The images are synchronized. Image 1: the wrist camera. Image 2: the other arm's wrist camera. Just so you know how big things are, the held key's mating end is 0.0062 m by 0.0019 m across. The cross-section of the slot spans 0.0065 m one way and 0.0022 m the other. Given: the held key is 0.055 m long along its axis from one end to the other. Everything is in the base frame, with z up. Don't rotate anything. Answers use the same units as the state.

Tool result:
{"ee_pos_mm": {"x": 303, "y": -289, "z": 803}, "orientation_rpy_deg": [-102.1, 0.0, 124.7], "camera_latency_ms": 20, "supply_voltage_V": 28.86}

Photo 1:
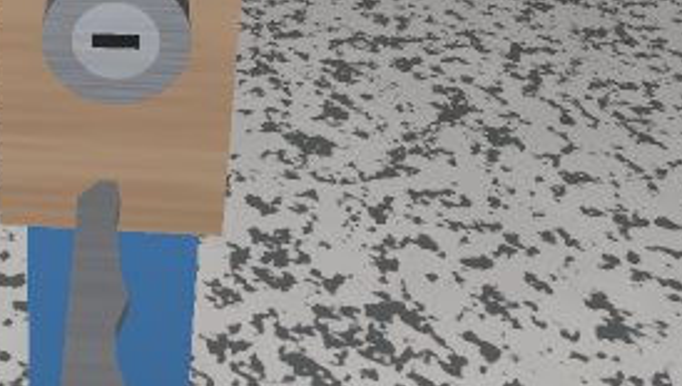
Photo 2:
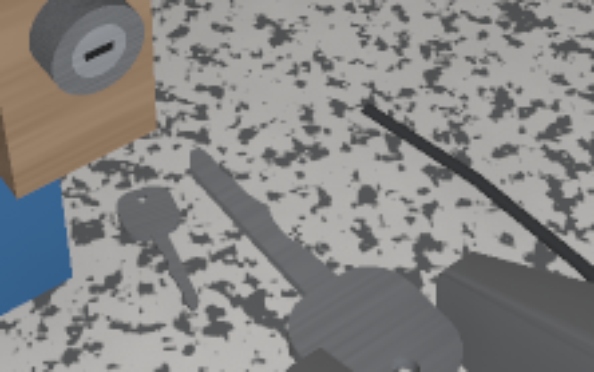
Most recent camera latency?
20 ms

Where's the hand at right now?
{"x": 303, "y": -289, "z": 803}
